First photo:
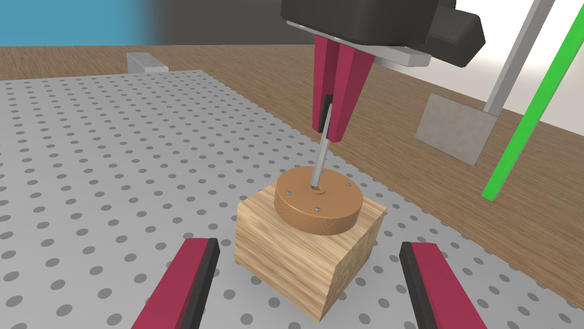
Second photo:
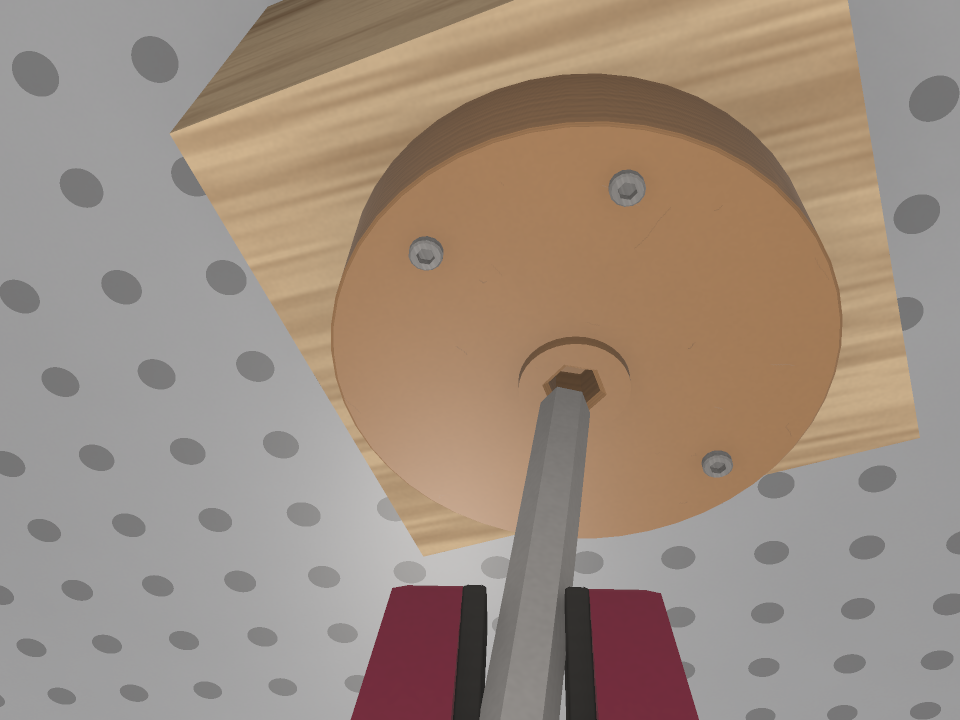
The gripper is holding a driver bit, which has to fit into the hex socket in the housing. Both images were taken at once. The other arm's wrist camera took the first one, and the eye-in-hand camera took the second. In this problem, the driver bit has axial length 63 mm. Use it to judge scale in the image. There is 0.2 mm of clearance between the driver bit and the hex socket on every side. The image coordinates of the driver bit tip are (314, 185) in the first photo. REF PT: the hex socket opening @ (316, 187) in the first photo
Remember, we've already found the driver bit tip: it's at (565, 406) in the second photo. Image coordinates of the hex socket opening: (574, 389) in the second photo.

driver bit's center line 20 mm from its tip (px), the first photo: (320, 160)
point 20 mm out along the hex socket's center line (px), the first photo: (321, 165)
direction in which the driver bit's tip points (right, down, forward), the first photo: [-0.21, 0.92, 0.34]
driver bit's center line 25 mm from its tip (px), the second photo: (549, 516)
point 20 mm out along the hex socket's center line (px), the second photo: (580, 492)
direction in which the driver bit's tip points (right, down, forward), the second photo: [0.15, -0.45, 0.88]
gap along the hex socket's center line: 1.8 mm
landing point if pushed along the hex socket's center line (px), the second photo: (565, 398)
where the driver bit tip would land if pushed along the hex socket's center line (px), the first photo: (313, 187)
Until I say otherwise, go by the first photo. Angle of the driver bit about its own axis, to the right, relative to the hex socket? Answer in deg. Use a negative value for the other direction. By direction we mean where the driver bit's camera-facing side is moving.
1
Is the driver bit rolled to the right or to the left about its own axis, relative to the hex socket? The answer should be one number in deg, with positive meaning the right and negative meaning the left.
1
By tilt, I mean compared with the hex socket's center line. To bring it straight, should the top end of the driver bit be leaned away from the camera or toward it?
Lean it 10 degrees toward the camera.
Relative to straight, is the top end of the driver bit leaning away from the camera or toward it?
It leans 10 degrees away from the camera.
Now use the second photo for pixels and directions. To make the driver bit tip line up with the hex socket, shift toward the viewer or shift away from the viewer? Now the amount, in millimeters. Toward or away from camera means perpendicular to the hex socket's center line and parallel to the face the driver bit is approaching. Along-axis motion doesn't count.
1.4 mm toward
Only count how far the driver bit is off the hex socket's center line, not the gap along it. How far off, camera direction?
1.4 mm too far from the camera.
